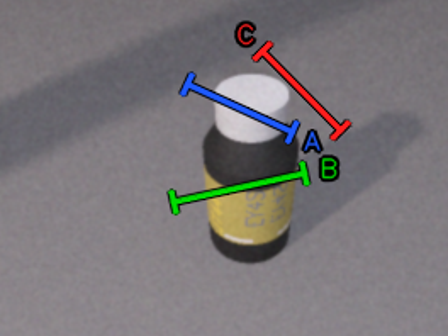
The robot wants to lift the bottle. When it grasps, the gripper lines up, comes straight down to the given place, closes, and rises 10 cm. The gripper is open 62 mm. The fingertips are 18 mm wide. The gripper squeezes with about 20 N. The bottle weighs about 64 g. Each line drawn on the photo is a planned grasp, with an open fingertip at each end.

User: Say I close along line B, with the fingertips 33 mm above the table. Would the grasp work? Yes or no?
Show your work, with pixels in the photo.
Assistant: Open fingertips: (173, 202) and (304, 173)
Way in: clear.
The fingers overlap it by 48 mm from their tips.
Width at the pads: 40 mm
Once gripped, the pads press on it head-on.
Weight: about 64 g
Center of mass: (250, 179), 1 mm horizontally from the middle of where it's gripped
The pads can hold that.
Answer: Yes
